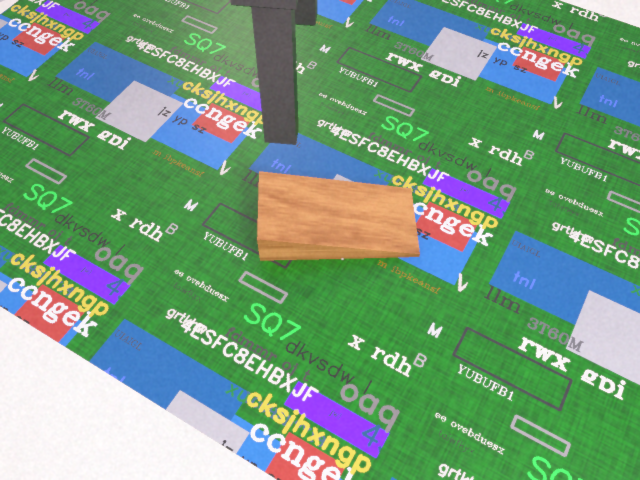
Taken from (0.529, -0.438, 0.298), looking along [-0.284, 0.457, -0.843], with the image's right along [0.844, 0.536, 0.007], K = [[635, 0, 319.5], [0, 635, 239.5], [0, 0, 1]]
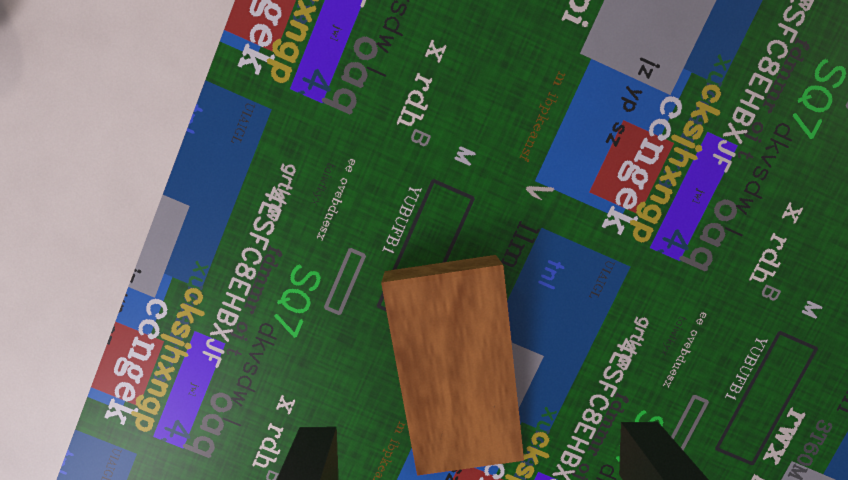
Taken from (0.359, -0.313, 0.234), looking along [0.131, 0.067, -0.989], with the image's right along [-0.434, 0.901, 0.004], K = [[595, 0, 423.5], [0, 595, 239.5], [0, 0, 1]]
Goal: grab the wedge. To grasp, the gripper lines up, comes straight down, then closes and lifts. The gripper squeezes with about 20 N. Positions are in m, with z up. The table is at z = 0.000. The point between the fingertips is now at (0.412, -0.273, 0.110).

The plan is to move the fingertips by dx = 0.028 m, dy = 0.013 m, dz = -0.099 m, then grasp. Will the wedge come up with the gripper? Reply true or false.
false

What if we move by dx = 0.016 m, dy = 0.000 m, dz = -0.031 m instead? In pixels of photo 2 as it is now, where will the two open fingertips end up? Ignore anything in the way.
(329, 443) and (553, 440)

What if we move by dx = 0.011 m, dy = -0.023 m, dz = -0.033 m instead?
(263, 389) and (487, 386)

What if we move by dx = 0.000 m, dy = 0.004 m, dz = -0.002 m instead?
(357, 452) and (631, 447)

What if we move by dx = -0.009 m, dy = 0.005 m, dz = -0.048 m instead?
(387, 351) and (594, 348)

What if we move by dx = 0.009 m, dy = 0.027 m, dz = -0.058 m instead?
(427, 418) and (618, 415)

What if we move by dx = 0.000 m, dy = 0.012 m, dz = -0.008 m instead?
(388, 451) and (649, 447)
